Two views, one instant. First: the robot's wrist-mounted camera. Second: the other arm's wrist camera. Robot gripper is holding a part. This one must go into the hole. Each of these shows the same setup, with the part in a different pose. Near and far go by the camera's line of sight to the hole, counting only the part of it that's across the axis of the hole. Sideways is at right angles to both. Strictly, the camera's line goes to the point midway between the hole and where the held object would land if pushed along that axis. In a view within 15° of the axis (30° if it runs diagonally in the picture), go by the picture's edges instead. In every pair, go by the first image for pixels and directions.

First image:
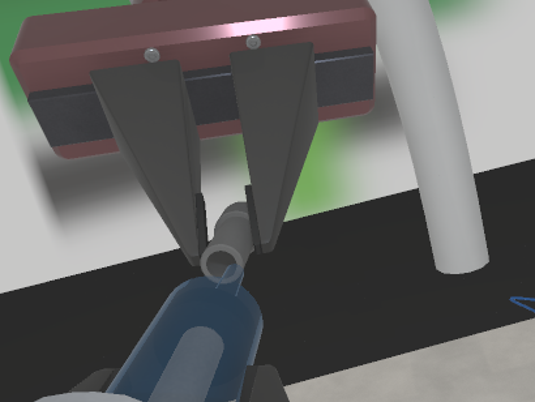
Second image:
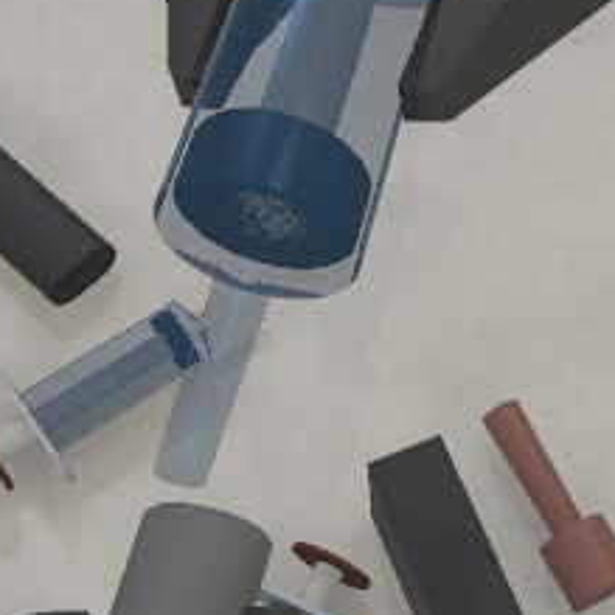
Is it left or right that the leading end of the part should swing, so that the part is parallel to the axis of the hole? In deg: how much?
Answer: 0°
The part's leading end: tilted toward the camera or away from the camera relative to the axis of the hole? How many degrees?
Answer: 0°
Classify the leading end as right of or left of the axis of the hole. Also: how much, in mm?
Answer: right, 3.8 mm
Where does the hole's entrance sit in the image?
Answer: [221, 264]
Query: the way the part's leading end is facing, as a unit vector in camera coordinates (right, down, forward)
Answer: [-0.01, -0.31, 0.95]

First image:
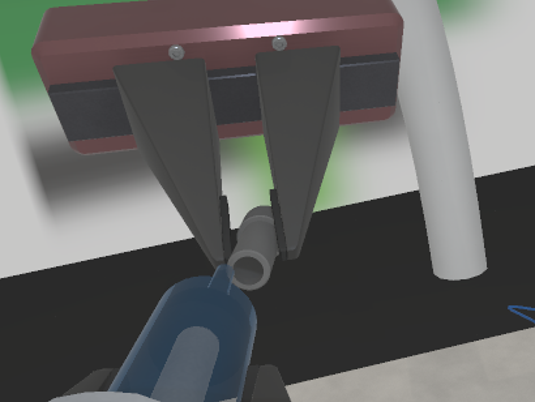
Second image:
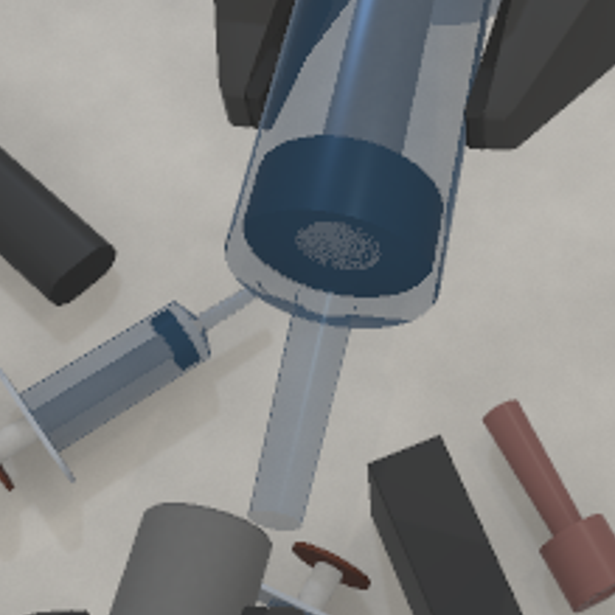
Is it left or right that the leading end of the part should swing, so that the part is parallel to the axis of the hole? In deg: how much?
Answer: right, 2°
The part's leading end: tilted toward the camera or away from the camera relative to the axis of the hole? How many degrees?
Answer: away, 1°
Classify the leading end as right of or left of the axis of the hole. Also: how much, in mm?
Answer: left, 5.0 mm
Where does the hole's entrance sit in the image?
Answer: [248, 270]
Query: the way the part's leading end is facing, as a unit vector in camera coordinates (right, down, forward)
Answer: [-0.05, -0.30, 0.95]

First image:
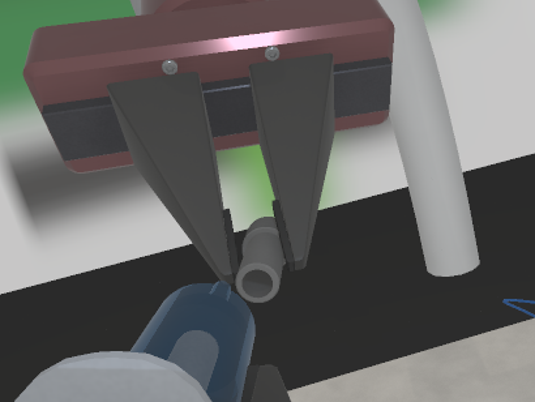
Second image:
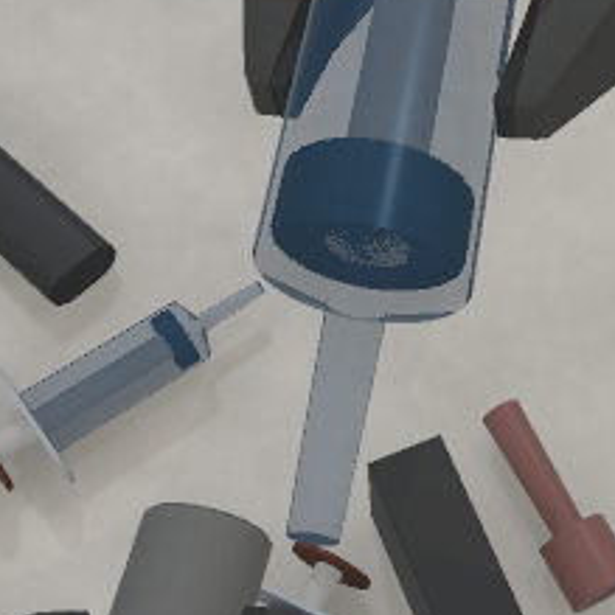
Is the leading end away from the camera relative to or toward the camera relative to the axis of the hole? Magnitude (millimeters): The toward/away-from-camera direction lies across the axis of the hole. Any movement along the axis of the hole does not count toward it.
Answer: away, 4.0 mm
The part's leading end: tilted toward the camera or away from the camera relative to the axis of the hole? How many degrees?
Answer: away, 6°
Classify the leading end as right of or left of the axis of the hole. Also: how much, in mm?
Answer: left, 7.8 mm
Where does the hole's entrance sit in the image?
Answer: [257, 283]
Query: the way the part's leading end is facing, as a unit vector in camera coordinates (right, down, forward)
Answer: [-0.08, -0.20, 0.98]

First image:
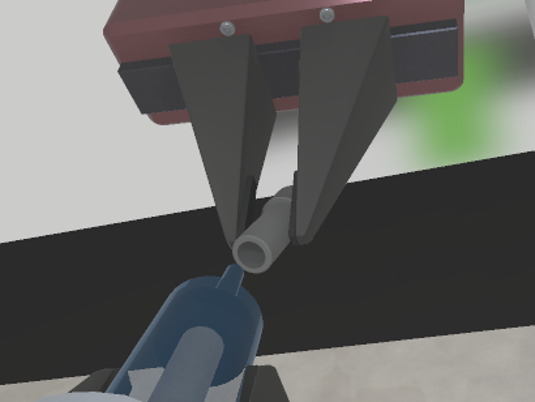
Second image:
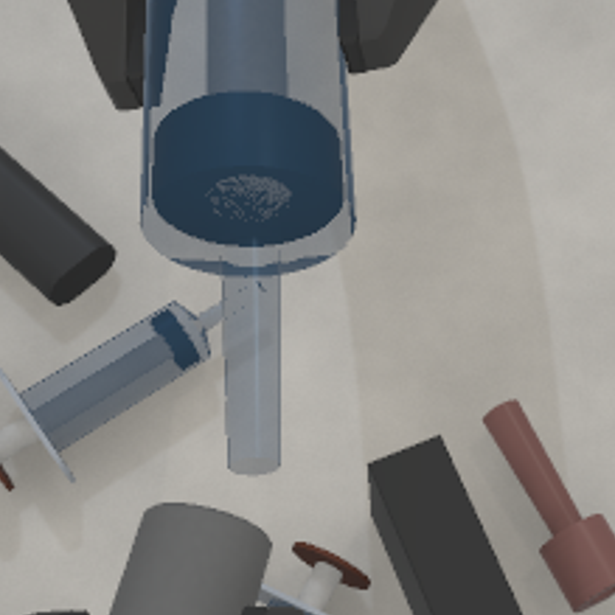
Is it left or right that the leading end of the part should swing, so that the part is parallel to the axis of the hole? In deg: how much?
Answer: right, 8°
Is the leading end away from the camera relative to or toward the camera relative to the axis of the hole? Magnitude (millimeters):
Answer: away, 2.3 mm
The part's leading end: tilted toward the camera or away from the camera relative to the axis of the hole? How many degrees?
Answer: away, 14°
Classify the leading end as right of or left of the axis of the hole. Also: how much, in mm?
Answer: left, 0.1 mm
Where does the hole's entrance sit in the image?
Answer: [251, 255]
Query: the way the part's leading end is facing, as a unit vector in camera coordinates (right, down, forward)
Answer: [-0.01, -0.31, 0.95]
